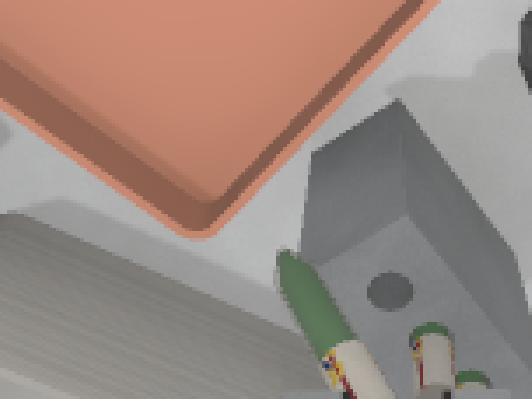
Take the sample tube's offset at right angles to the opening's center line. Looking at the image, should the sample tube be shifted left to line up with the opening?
No
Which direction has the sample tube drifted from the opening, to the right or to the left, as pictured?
It has drifted to the left.
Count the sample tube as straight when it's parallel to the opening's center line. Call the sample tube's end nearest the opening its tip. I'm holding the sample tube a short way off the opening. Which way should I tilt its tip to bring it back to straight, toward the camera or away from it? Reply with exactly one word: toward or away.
away
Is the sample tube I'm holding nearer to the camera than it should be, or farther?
It's nearer than it should be.
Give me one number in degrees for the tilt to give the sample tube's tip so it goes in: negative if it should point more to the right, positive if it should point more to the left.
-26°
